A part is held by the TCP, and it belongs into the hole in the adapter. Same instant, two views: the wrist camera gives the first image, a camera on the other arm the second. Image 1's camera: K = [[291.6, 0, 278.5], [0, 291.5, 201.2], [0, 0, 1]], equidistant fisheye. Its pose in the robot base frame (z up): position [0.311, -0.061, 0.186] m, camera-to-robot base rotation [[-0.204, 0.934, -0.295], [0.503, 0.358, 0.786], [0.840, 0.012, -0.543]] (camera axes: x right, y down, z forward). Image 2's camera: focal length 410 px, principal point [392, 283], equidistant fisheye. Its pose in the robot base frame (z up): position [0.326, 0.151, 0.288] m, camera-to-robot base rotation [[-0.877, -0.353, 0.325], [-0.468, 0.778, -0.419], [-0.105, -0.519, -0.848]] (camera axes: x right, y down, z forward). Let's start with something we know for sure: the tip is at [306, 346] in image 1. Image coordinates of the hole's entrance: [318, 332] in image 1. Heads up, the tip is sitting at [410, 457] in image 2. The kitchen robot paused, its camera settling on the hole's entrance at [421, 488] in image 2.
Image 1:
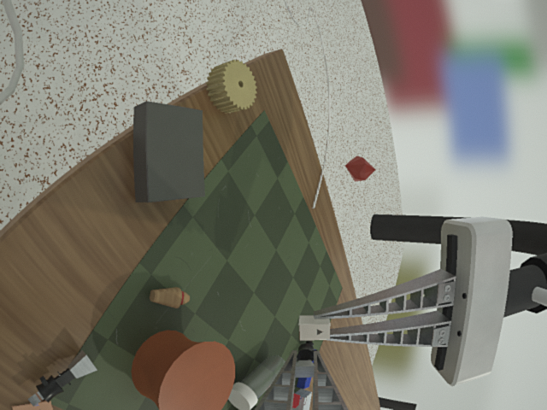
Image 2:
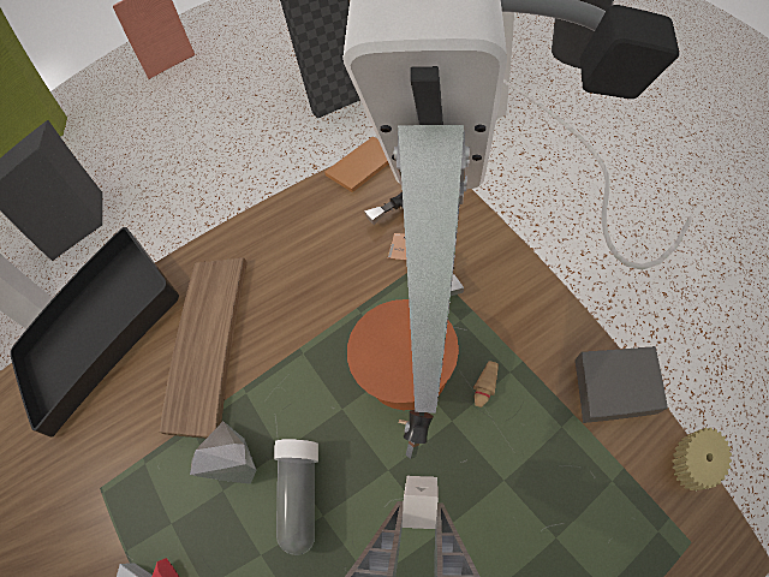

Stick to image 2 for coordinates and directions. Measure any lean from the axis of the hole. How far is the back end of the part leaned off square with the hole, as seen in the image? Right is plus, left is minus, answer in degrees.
10.4°

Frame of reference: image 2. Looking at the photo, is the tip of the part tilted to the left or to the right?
To the left.

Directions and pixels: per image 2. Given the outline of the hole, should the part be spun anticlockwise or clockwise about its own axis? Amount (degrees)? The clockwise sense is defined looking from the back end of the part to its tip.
Can't tell exactly from this view: somewhere between 6.0° clockwise and 30.0° anticlockwise. A closer look or another angle would help.

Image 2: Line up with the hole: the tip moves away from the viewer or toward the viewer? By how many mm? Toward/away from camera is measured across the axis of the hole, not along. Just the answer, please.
Toward, 9.2 mm

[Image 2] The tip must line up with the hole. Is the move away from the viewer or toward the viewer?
Toward

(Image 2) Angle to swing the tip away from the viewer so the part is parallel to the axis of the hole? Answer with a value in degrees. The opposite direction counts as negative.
-0.3
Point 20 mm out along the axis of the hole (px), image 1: [319, 345]
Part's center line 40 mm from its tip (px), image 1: [304, 368]
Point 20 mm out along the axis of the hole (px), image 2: [423, 446]
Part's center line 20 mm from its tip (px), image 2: [420, 416]
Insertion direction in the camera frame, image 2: [-0.04, 1.00, -0.07]
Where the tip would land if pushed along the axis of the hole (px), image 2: [409, 479]
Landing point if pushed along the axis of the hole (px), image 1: [306, 339]
